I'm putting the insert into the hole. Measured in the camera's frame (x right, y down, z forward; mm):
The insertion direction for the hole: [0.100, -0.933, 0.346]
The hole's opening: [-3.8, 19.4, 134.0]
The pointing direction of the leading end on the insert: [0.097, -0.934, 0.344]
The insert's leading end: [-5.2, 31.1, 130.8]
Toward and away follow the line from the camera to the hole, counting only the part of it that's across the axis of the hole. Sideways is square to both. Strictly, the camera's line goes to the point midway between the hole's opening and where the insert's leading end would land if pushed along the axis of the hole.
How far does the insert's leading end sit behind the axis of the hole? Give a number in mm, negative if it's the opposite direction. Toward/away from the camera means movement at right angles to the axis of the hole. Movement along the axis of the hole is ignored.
+1.0
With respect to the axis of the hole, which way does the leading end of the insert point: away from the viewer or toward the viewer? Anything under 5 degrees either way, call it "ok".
ok
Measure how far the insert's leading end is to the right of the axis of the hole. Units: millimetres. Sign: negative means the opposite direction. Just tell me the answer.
-0.2
